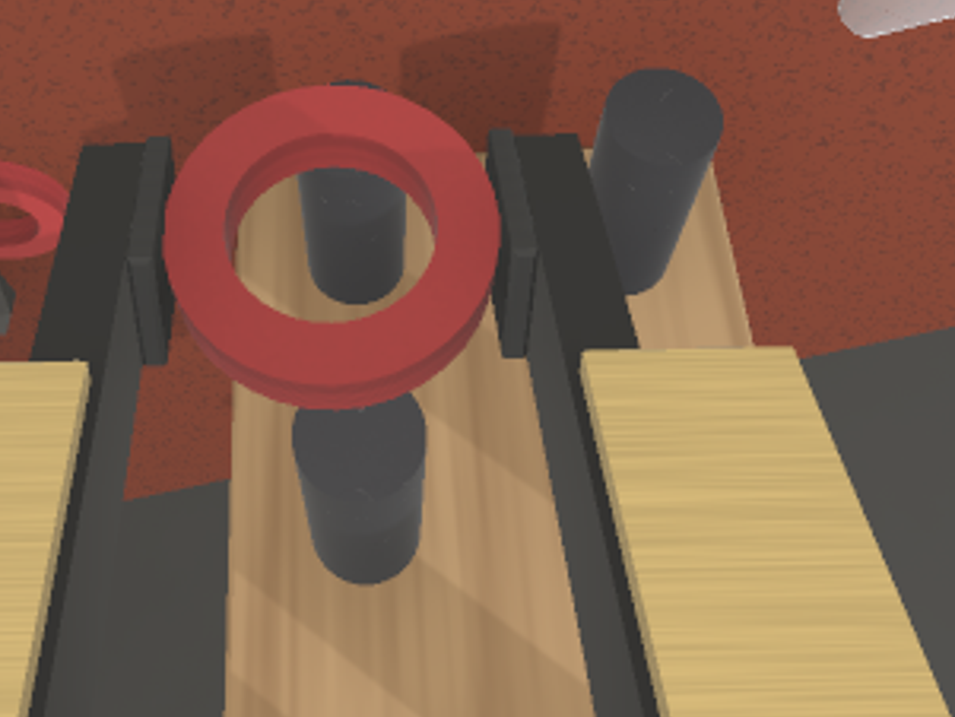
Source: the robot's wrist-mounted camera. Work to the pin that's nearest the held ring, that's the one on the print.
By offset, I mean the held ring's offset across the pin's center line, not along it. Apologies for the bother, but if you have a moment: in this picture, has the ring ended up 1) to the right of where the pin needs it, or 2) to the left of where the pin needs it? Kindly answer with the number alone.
2

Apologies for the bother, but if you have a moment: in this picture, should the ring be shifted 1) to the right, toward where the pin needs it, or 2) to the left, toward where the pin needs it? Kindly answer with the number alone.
1

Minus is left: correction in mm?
1 mm

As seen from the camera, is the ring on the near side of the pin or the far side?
near

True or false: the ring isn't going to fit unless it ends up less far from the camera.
False

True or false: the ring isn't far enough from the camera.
True
